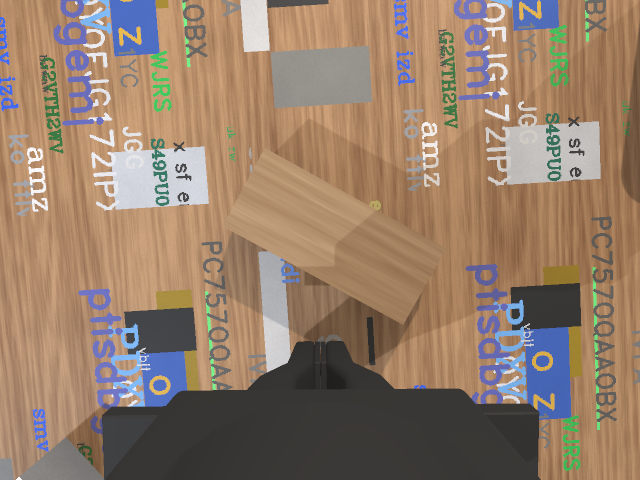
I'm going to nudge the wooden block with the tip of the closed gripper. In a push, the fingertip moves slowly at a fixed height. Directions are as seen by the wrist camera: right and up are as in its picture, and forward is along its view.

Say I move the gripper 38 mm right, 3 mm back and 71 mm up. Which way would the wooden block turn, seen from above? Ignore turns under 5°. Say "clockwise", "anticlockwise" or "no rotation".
anticlockwise

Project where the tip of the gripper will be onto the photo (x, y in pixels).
(406, 205)

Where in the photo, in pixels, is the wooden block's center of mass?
(333, 236)

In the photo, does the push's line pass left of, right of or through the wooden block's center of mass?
Right of it
